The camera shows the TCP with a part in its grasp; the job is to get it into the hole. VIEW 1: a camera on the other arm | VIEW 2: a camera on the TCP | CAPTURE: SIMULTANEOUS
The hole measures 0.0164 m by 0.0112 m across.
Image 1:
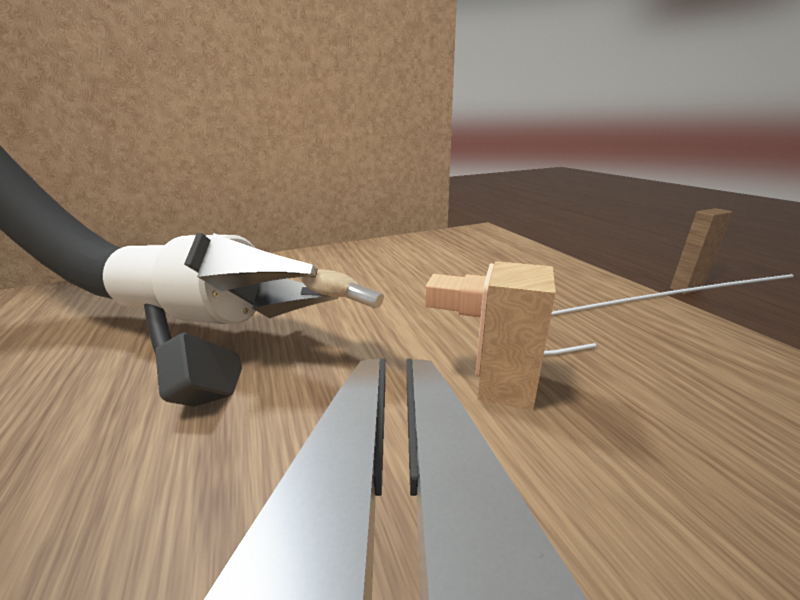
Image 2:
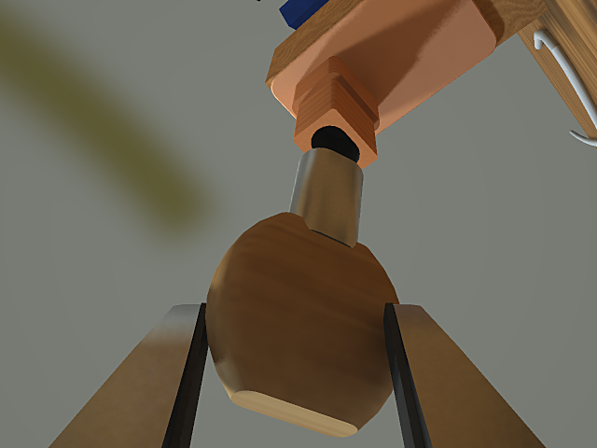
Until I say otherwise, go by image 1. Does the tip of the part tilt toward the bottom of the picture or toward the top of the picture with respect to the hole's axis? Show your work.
Tip at (379, 301)
50 mm back along its center line: (318, 278)
If it were straight, that would be at (315, 292)
The difference has a component of 15.0 px toward the top of the picture
At about 1.37 px/mm, that's 15.0 / 1.37 = 10.9 mm
Its back end leans asin(10.9 / 50) = 13° that way, so its tip points toward the bottom of the picture
Final answer: Down
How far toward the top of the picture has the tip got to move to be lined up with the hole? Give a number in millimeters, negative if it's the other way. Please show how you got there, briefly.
Tip at (379, 301), hole at (429, 290)
Gap along the axis ≈ 32.8 mm
Pushed straight in, it lands at (425, 307)
Its miss has a component of 17.5 px toward the bottom of the picture
Scale that way ≈ 1.49 px/mm
Offset = 17.5 / 1.49 = 11.7 mm
Final answer: 11.7
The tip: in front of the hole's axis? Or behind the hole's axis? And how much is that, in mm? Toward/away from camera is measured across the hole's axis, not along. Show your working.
Image 1: tip at (379, 301), hole at (429, 290)
Image 2: tip at (331, 168), hole at (335, 148)
Let g be the gap along the axis, d the offset away from image 1's camera, and s the offset downward in image 1
s ≈ 11.7 mm
In image 1 it looks 33.4 mm out along the axis: 0.98 g - 0.21 d + 0.01 s = 33.4
In image 2 it looks -0.9 mm across the axis (right is positive): 0.92 d + 0.39 s = -0.9
Solving: g = 32.7 mm, d = -5.9 mm
Final answer: In front, 5.9 mm
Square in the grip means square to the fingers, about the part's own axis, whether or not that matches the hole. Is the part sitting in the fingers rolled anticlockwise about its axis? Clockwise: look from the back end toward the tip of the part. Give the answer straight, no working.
No
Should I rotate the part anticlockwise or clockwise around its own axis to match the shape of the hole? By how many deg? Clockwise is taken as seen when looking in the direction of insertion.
Clockwise, 20°
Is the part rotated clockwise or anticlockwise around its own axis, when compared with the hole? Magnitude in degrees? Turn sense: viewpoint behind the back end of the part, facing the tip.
Anticlockwise, 20°
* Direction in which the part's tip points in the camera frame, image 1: [0.90, 0.34, -0.28]
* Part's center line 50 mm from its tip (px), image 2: (301, 369)
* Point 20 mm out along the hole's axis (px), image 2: (334, 185)
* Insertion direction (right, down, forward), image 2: [0.07, -0.60, 0.79]
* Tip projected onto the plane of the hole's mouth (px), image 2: (333, 107)
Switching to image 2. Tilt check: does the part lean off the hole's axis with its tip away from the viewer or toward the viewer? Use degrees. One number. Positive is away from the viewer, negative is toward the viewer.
-12
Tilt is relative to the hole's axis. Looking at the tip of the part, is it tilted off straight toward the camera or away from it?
Toward
